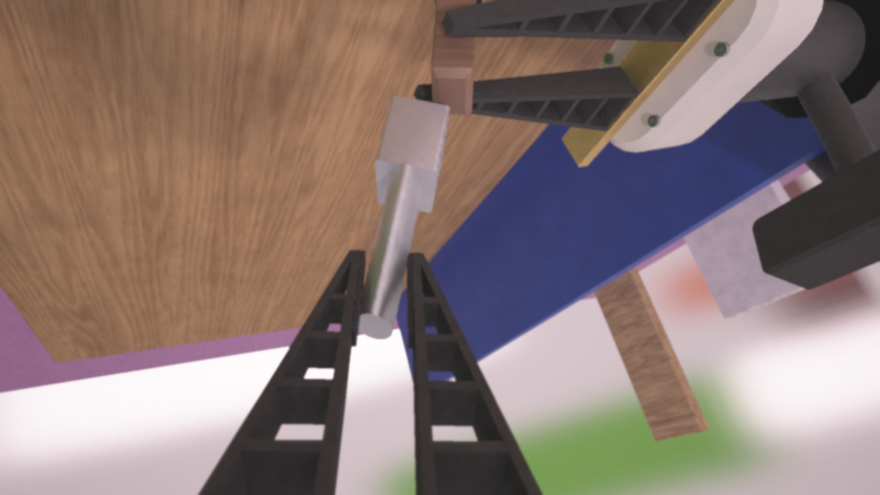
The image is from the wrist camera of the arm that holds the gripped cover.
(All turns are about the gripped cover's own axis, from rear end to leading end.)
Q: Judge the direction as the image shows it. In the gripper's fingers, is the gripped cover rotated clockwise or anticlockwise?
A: Anticlockwise
